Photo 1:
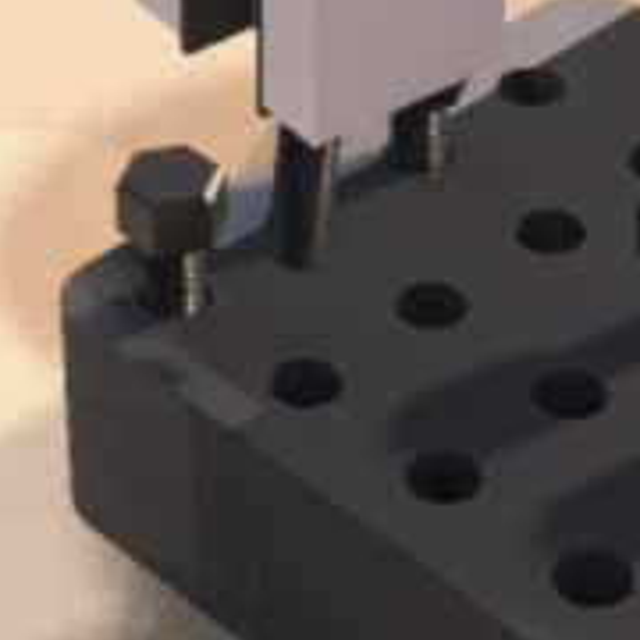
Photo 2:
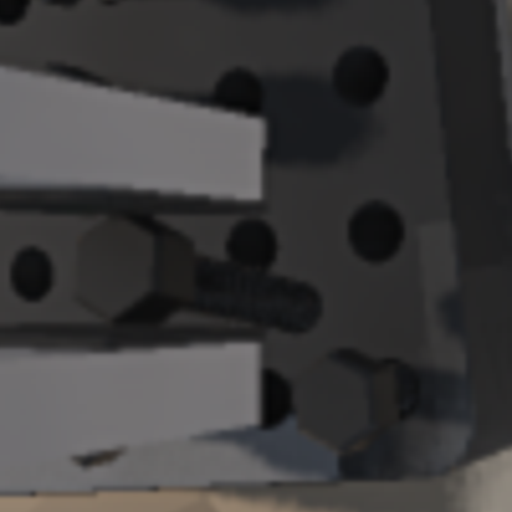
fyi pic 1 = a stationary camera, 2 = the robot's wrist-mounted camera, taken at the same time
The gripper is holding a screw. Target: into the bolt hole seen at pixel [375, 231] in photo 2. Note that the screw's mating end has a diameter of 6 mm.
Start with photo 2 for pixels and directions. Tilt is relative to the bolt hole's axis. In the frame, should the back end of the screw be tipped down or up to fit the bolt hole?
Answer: down

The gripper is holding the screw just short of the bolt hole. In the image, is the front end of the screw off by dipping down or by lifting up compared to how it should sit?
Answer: down

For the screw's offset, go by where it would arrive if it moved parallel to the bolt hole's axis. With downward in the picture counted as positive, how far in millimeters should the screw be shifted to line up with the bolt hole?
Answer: -8 mm

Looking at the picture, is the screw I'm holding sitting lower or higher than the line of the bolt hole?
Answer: lower

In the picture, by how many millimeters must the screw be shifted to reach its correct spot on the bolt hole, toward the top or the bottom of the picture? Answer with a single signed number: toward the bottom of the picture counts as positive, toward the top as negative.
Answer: -8 mm

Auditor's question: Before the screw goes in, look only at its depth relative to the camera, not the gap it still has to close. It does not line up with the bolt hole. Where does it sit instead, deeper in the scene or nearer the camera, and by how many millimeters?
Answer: Deeper in the scene, 6 mm

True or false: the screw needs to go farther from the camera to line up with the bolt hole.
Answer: False
